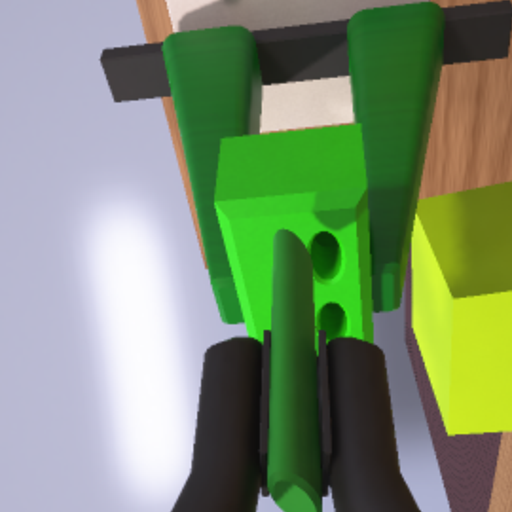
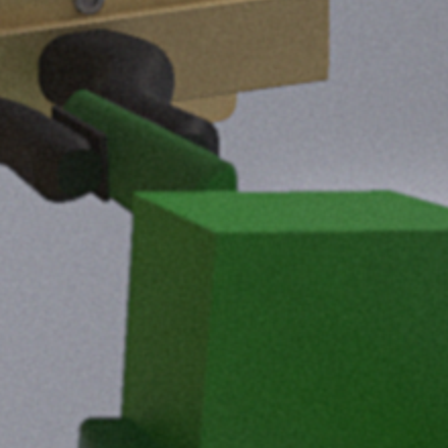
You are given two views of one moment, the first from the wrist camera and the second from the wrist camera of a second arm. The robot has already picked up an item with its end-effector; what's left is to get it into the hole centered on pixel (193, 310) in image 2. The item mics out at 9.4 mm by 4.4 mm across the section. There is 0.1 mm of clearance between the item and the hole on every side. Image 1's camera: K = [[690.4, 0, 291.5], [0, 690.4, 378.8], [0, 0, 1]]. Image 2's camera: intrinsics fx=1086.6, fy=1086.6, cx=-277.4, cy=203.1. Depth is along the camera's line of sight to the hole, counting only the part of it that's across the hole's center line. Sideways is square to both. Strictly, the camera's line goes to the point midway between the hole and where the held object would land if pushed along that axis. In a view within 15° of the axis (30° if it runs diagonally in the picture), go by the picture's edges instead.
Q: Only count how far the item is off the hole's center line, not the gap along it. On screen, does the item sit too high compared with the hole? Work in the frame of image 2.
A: Yes
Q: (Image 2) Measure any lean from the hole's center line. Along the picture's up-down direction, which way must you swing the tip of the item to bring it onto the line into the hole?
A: Upward
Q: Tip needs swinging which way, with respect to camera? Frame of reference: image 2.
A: Toward the camera.
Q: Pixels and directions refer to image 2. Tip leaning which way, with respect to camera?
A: Away from the camera.
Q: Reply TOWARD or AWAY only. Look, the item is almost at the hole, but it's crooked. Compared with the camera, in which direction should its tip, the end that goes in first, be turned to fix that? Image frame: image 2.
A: TOWARD
